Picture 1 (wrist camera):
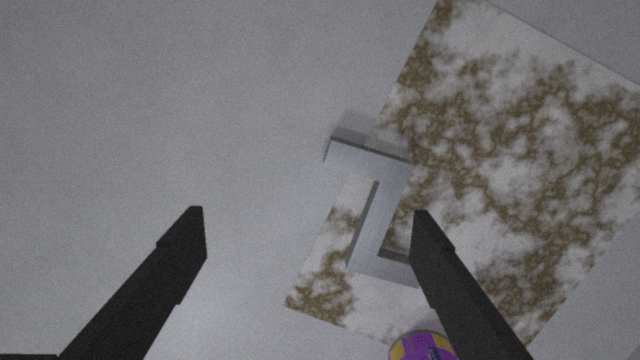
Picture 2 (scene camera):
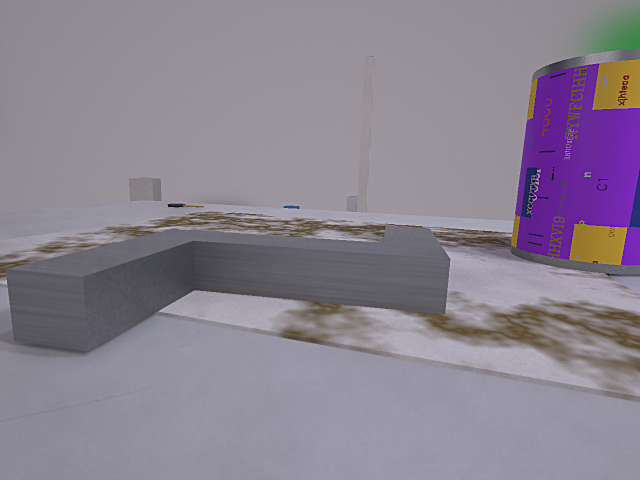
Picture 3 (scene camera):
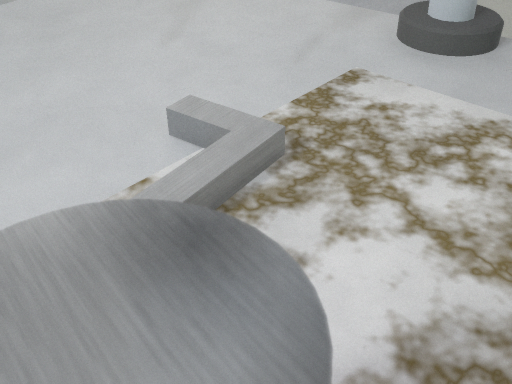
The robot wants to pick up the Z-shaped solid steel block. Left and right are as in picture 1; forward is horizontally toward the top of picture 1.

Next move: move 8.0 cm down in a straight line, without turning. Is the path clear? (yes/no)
yes
